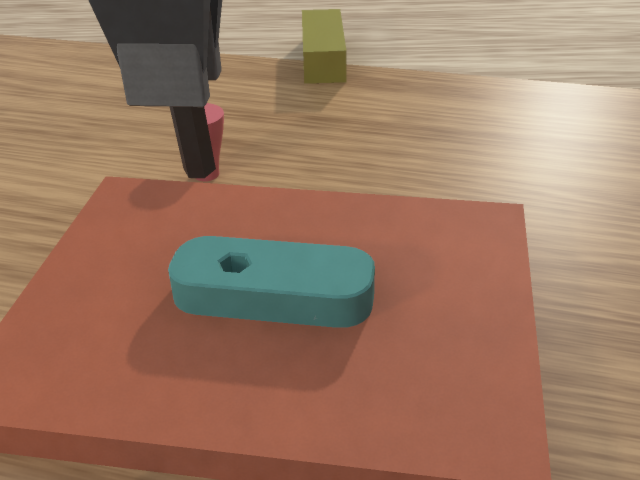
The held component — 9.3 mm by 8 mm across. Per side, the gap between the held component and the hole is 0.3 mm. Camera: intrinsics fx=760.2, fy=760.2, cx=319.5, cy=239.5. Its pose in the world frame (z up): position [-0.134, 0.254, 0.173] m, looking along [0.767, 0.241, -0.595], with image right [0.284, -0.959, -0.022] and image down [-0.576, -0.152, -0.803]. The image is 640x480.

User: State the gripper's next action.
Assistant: Swing the held component's rear end 3 degrees right and 6 degrees away from the camera, pivoting on its bottom. Turn it 4 degrees clockwise, as seen from its rear end. Shift the held component 6.8 mm right and 6.2 mm away from the camera. Then guide it straight in.
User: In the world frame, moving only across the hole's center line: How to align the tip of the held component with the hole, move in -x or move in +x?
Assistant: +x
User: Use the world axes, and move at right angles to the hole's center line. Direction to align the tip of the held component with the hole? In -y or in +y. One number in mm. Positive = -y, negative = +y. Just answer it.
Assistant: 3.3
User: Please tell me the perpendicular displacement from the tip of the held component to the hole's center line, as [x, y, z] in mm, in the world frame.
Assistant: [8.6, -3.3, 0.0]
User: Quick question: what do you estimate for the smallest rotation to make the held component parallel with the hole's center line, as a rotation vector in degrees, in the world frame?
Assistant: [0, 7, 0]
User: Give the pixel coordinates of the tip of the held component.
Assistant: (200, 170)
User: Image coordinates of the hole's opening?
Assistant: (234, 262)
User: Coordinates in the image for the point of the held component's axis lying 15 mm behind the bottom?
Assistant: (190, 125)
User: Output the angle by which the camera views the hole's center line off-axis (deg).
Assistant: 52 degrees
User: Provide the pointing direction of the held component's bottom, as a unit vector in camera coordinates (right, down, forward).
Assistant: [0.06, 0.73, 0.69]
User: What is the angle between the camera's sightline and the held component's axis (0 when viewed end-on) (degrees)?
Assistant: 53 degrees
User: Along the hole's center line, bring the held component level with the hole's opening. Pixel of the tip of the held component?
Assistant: (214, 277)
